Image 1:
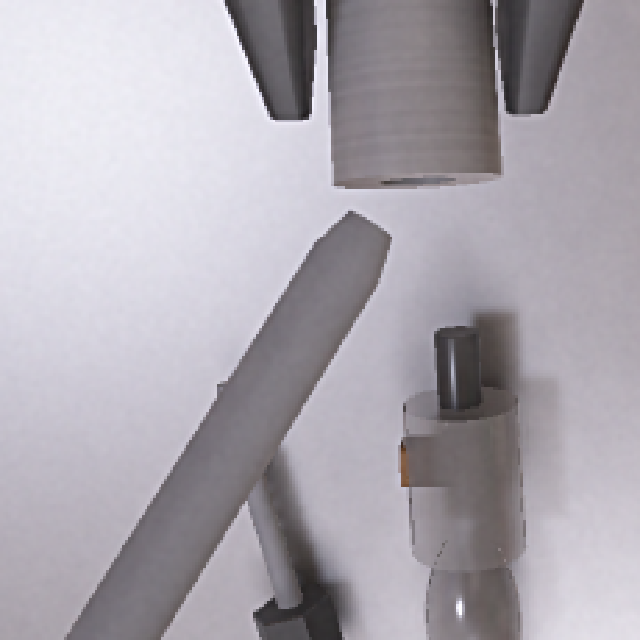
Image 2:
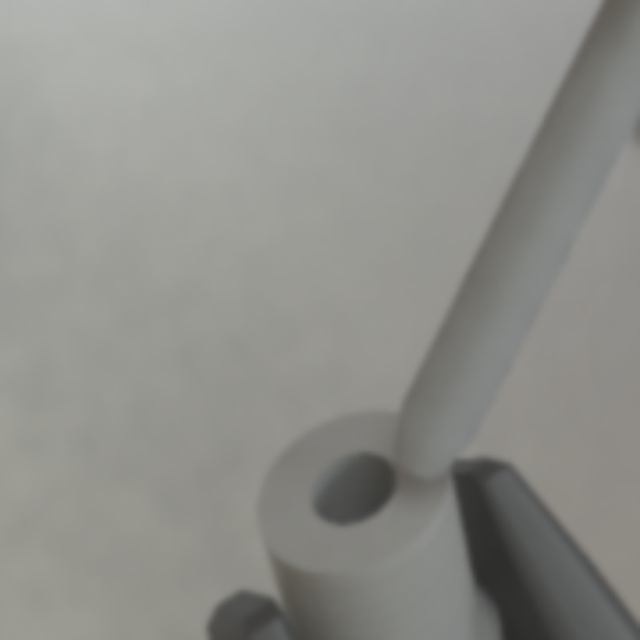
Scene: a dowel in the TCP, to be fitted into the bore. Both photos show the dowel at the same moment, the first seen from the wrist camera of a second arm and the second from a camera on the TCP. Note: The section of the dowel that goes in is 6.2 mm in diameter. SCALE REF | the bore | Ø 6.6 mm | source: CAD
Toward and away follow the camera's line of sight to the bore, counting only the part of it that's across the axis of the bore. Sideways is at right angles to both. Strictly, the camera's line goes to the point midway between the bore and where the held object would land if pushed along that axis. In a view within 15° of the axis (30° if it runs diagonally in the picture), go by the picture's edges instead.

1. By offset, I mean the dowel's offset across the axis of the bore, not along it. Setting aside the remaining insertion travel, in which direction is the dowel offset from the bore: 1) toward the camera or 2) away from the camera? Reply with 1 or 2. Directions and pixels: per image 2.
1
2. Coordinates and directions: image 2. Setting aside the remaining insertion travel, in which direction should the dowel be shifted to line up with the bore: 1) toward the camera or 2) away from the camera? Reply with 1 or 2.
2
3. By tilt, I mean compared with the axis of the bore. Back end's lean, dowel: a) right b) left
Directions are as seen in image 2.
a
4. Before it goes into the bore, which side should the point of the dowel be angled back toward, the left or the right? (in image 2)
It should be angled back toward the right.
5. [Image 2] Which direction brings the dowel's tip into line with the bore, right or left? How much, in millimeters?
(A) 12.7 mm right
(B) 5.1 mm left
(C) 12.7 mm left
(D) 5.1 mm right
B
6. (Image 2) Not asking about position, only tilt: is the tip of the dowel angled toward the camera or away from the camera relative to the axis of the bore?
toward
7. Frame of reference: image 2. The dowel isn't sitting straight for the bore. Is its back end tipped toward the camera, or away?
Away
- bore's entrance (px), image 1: (417, 181)
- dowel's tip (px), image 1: (371, 224)
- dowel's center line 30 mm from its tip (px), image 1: (162, 559)
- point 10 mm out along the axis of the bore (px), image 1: (423, 300)
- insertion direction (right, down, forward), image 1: [-0.05, -0.98, 0.19]
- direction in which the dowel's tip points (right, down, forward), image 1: [0.52, -0.82, 0.23]
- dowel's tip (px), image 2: (419, 458)
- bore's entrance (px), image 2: (353, 488)
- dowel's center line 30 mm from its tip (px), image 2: (589, 120)
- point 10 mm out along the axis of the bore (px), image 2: (332, 399)
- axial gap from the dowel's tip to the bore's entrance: 3.7 mm
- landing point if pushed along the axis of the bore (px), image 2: (426, 490)
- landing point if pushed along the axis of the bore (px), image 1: (369, 179)
